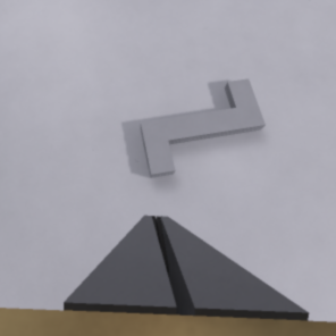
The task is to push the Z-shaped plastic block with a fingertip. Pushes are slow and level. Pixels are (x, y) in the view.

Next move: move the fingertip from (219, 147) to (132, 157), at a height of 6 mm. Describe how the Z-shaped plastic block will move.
It slides, and turns clockwise by about 20° (seen from above).

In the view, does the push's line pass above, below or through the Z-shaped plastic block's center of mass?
Below it

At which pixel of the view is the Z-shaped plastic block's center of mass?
(201, 126)

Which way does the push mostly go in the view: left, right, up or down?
left
